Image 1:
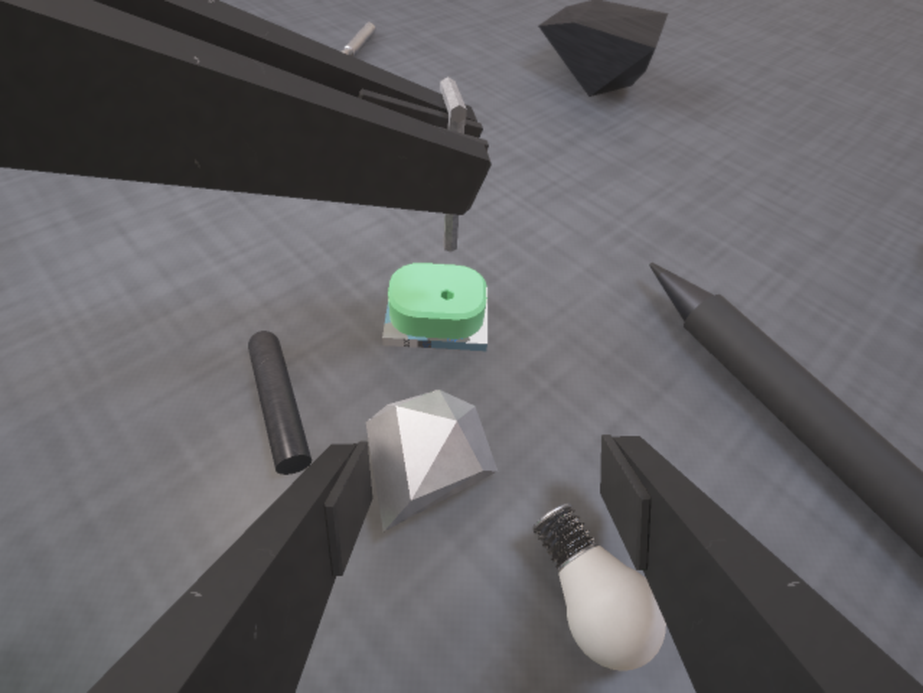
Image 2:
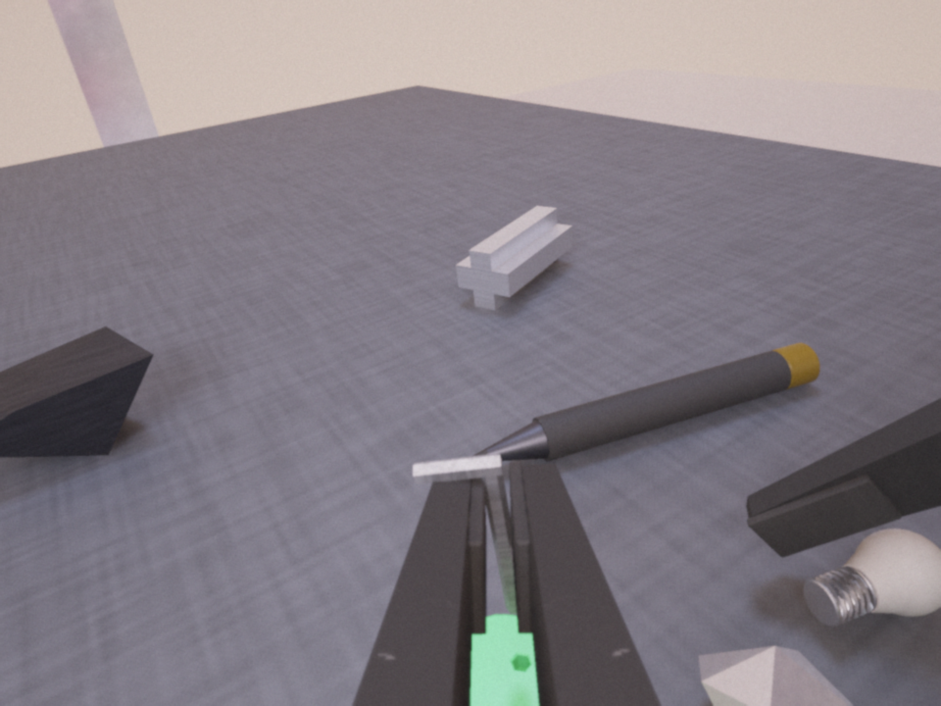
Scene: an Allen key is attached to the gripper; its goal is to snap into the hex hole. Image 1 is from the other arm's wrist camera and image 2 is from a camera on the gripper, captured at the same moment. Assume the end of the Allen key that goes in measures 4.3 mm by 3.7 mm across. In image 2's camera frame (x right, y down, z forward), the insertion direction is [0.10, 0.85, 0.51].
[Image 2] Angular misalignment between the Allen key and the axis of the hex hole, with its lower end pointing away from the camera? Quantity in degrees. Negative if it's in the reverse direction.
0
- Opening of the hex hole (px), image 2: [521, 661]
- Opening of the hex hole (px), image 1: [447, 294]
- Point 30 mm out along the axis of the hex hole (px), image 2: [512, 575]
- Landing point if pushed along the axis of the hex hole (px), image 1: [447, 294]
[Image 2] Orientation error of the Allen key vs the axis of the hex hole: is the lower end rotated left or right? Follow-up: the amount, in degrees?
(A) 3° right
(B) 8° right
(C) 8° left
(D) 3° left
A
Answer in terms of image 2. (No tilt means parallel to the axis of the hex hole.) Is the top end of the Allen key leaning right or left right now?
Left
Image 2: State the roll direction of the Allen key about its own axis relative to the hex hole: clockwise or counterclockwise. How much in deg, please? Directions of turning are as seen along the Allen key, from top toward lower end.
Counterclockwise, 11°
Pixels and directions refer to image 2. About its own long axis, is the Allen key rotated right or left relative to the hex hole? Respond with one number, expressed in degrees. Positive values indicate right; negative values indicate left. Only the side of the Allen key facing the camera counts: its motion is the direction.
11
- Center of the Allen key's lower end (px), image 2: [515, 607]
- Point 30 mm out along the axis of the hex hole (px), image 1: [451, 219]
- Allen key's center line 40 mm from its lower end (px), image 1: [457, 112]
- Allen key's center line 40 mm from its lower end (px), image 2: [490, 467]
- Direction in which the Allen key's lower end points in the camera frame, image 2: [0.15, 0.85, 0.50]
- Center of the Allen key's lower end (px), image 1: [450, 248]
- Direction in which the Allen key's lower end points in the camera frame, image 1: [-0.06, 0.66, 0.75]
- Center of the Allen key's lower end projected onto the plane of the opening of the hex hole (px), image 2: [521, 662]
